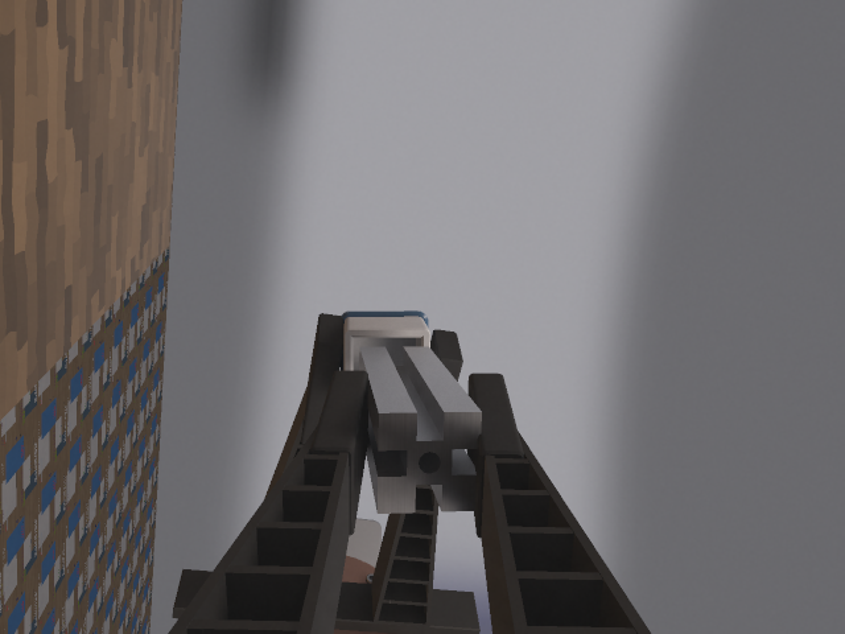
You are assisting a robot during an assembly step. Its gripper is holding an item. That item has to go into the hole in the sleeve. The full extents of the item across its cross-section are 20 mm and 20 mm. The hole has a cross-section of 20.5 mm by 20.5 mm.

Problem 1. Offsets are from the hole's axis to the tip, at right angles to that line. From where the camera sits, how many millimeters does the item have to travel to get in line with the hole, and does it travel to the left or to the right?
1.3 mm, to the left
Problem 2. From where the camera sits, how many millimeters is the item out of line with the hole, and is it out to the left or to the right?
1.3 mm, to the right
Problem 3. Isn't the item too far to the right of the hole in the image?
Yes
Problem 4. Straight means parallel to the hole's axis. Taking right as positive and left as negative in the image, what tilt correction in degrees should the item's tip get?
2.2°
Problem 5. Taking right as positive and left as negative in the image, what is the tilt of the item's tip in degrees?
-2.2°
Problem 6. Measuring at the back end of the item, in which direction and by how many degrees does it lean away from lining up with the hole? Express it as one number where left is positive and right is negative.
-2.2°
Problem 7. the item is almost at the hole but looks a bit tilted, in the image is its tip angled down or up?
its tip is angled down.
